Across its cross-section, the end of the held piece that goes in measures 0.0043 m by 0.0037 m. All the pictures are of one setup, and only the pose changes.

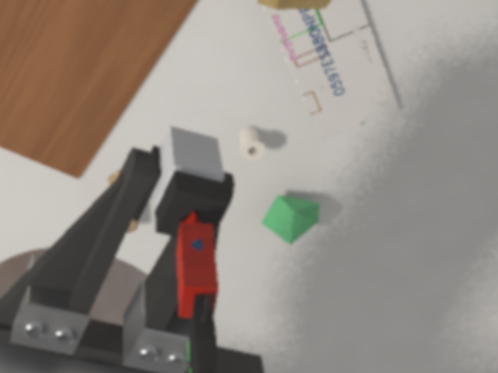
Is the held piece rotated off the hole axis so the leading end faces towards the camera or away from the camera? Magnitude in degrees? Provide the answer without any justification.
away, 0.9°
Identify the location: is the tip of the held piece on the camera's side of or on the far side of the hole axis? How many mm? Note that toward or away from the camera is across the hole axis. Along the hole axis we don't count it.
camera's side, 0.1 mm
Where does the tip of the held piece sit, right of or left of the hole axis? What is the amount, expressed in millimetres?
right, 0.1 mm
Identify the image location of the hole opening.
(192, 218)
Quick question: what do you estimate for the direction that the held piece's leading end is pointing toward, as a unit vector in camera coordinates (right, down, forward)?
[0.02, -0.56, 0.83]
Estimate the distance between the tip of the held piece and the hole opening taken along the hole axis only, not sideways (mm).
0.4 mm

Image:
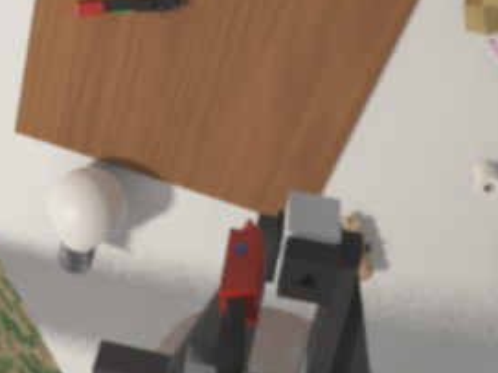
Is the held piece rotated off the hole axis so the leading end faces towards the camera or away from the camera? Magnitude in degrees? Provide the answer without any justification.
0.0°
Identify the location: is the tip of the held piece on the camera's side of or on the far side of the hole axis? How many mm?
camera's side, 14.8 mm
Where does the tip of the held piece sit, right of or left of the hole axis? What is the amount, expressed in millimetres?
left, 12.9 mm
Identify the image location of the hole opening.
(307, 282)
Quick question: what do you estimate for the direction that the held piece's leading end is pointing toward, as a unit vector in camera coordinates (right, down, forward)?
[0.23, -0.53, 0.81]
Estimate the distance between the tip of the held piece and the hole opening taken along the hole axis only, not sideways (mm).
0.9 mm

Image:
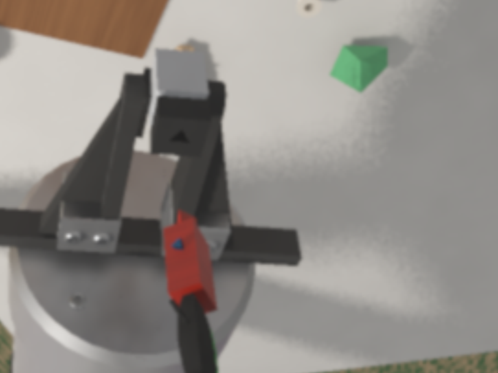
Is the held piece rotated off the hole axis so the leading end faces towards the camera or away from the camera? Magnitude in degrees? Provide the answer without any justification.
away, 11.5°
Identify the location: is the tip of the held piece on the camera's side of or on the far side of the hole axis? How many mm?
far side, 3.6 mm
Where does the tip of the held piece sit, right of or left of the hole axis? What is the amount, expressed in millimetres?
left, 0.3 mm
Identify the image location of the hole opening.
(180, 137)
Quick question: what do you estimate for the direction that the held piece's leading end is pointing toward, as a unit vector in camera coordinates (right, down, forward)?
[-0.01, -0.57, 0.82]
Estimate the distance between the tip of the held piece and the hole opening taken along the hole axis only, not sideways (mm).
18.7 mm

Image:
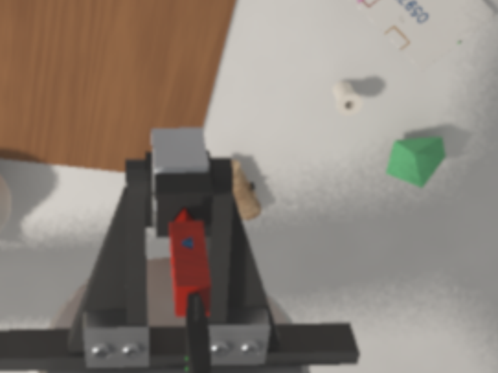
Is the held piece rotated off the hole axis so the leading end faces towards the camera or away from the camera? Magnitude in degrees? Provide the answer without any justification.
towards, 0.1°
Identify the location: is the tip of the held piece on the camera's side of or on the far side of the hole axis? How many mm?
far side, 0.1 mm
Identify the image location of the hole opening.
(184, 215)
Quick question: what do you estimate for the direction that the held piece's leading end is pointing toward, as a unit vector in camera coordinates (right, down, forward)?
[-0.01, -0.57, 0.82]
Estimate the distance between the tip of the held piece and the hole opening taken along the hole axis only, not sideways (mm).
0.3 mm

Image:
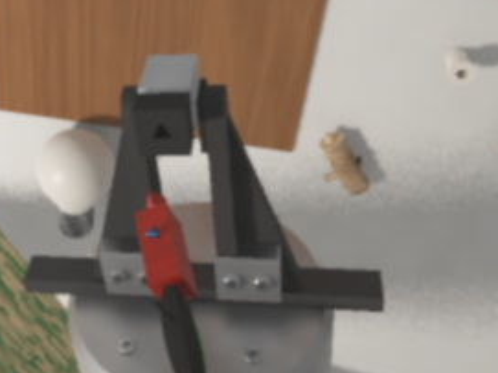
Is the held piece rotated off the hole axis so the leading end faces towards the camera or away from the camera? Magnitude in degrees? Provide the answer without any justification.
towards, 4.1°
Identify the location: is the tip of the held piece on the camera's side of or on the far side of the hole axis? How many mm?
far side, 4.5 mm
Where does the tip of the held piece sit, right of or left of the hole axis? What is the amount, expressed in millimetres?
right, 1.3 mm
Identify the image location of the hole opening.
(161, 133)
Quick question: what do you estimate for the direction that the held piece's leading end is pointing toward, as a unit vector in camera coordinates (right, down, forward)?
[-0.13, -0.67, 0.73]
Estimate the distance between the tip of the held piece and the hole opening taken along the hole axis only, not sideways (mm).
15.2 mm

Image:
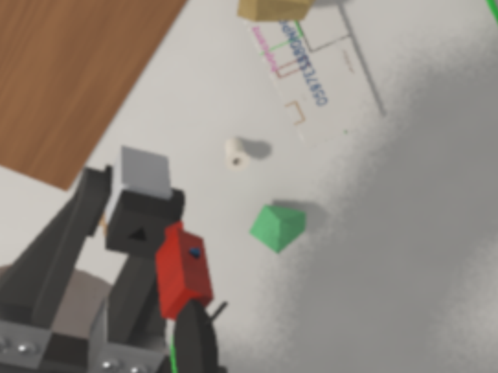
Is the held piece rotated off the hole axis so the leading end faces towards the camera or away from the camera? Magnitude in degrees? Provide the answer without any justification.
away, 2.7°
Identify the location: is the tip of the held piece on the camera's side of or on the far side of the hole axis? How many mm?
camera's side, 3.6 mm
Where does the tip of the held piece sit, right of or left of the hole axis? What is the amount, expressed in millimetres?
right, 8.1 mm
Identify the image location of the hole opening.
(139, 235)
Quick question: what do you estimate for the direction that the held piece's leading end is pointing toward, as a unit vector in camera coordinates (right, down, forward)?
[-0.04, -0.51, 0.86]
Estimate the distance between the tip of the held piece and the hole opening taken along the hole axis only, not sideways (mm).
2.1 mm
